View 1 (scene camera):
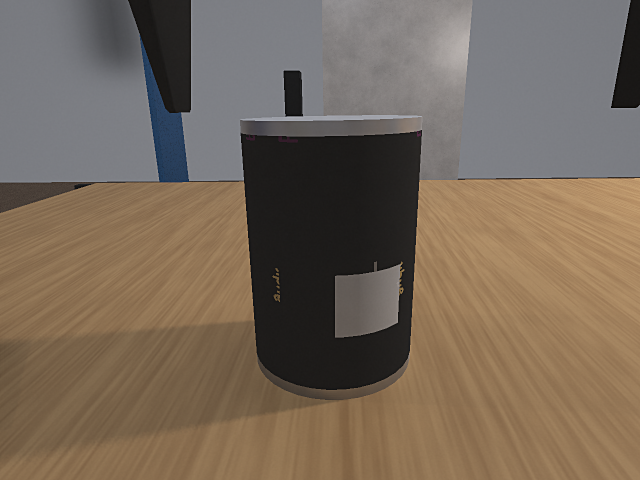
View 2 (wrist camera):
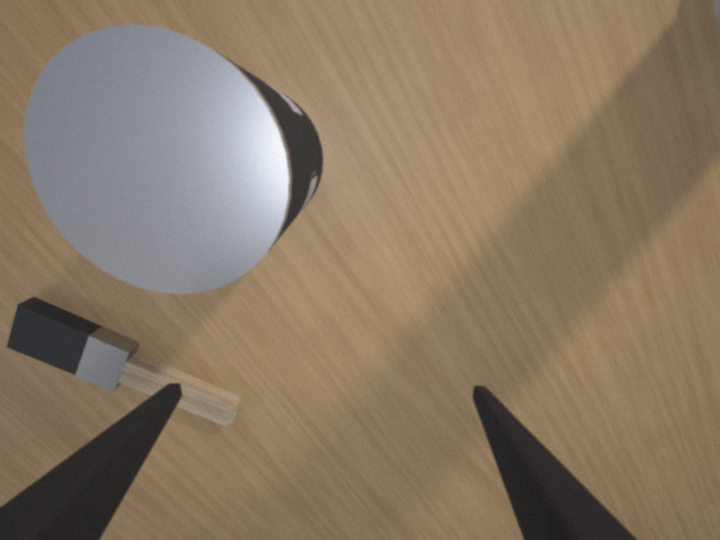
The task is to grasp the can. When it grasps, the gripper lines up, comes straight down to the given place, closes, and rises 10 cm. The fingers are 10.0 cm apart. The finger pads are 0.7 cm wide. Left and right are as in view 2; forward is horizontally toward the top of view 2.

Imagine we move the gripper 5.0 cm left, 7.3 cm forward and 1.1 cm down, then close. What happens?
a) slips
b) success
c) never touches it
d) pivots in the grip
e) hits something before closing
b

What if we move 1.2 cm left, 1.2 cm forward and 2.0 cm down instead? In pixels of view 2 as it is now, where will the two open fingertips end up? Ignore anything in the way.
(167, 331) and (428, 333)

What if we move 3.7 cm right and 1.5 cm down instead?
(295, 364) and (557, 366)

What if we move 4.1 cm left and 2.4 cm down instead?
(108, 350) and (354, 352)
